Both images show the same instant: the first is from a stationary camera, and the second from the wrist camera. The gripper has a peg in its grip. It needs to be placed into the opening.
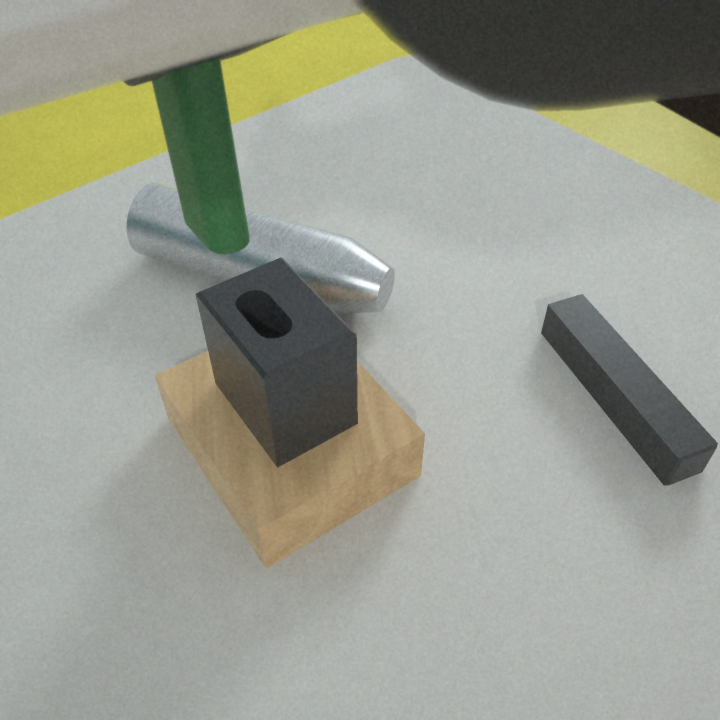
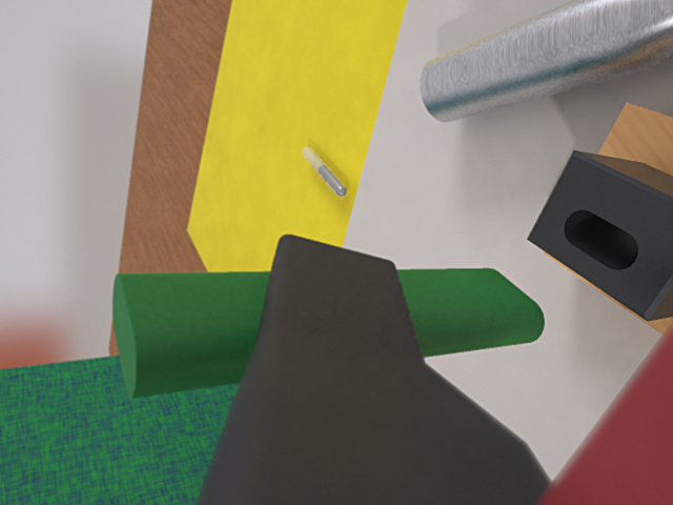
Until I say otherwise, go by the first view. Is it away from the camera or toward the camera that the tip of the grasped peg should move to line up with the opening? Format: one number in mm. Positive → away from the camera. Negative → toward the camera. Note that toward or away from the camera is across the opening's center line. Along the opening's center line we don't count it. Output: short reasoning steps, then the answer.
The first view: tip at (216, 229), opening at (263, 313)
The second view: tip at (506, 304), opening at (599, 239)
Let g be the gap along the axis, d the offset away from the first view's camera, and s the offset to the right in the first view
s ≈ -8.1 mm
In the first view it looks 20.2 mm out along the axis: 0.73 g + 0.68 d + 0.02 s = 20.2
In the second view it looks 14.3 mm across the axis (down is positive): -0.8 d - 0.6 s = 14.3
Solving: g = 38.9 mm, d = -11.8 mm
Answer: 11.8

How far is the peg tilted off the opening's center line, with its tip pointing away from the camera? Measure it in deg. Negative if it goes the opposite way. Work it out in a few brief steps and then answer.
If it were straight, the peg would be seen about 54° from end-on
It's seen about 56° from end-on
Its tail end leans 56 - 54 = 2° away from the camera, so its tip points toward the camera
Answer: -2

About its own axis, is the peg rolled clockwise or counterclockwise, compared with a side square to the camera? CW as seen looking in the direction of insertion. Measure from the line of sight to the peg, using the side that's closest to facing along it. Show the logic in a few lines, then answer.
Across its tip, its midline runs from (197, 236) to (235, 221)
Square to the camera, that would run from (195, 232) to (237, 225)
So it's rolled about 20° counterclockwise
Answer: counterclockwise
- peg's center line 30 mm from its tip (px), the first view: (191, 102)
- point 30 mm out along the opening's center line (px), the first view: (251, 225)
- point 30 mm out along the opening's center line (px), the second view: (529, 239)
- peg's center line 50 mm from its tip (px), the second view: (306, 318)
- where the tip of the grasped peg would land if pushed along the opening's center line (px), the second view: (600, 293)
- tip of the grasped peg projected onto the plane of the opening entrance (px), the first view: (238, 348)

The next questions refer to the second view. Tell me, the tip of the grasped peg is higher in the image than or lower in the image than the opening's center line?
lower

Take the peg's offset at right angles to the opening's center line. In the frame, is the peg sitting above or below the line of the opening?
Below
